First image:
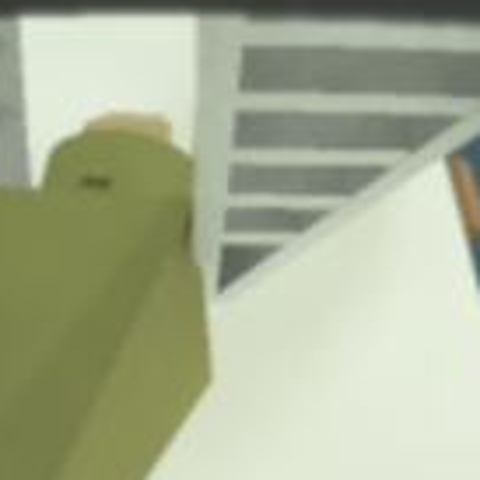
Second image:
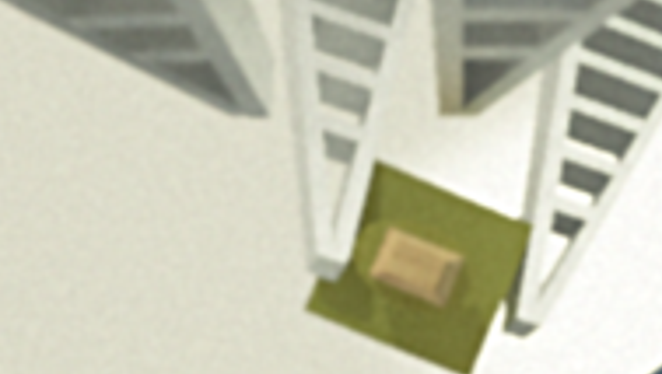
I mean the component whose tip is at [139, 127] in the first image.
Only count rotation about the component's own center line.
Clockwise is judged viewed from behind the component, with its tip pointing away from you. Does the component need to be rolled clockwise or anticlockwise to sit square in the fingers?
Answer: Clockwise

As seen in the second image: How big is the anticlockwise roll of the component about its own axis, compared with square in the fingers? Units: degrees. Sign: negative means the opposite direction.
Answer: -4.8
